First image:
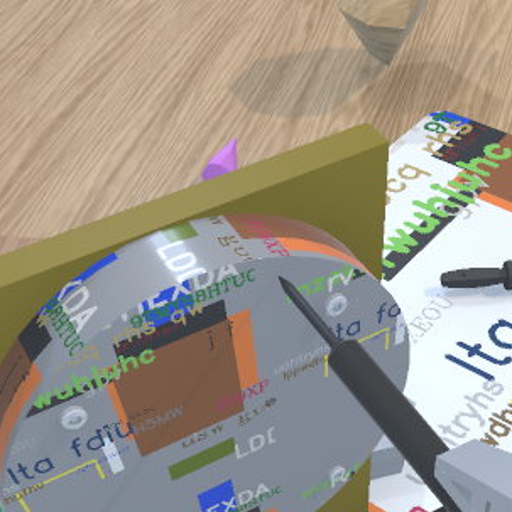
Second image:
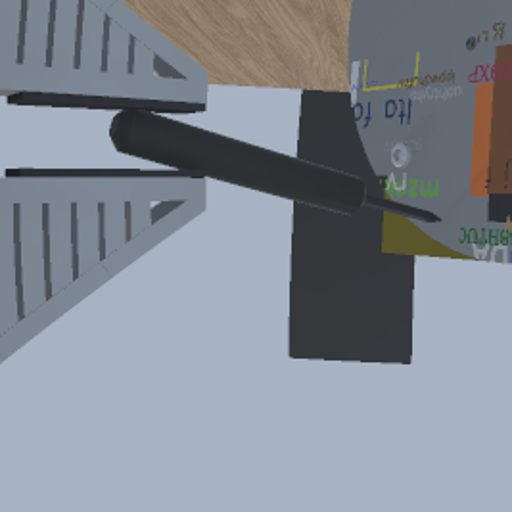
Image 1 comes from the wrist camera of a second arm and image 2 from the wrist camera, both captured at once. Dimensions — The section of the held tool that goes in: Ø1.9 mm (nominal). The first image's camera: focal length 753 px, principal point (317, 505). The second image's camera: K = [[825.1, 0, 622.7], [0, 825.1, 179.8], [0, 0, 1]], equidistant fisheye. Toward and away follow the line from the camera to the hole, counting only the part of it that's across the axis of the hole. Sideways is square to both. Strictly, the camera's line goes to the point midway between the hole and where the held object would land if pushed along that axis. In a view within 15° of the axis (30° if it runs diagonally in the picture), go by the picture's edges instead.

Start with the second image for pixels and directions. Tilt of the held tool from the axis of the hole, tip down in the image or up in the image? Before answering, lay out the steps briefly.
Tip at (441, 220)
50 mm back along its center line: (180, 145)
If it were straight, that would be at (184, 202)
The difference has a component of 51.7 px up in the image
At about 7.38 px/mm, that's 51.7 / 7.38 = 7.0 mm
Its rear end leans asin(7.0 / 50) = 8° that way, so its tip points down in the image
So: down
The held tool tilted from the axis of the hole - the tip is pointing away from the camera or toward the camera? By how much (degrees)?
toward, 6°
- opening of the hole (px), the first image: (270, 402)
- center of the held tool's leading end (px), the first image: (278, 276)
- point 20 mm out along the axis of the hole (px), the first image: (319, 469)
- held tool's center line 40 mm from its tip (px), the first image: (419, 445)
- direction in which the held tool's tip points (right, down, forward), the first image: [-0.57, -0.76, 0.32]
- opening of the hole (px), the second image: (471, 43)
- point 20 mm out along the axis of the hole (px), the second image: (386, 18)
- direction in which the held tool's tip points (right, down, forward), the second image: [0.58, 0.23, 0.78]
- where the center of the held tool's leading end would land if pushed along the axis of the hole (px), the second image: (442, 220)
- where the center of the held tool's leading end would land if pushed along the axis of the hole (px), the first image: (278, 275)
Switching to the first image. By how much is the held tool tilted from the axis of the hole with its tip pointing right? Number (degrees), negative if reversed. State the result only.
-1
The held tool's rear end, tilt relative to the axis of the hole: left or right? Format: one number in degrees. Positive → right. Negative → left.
1
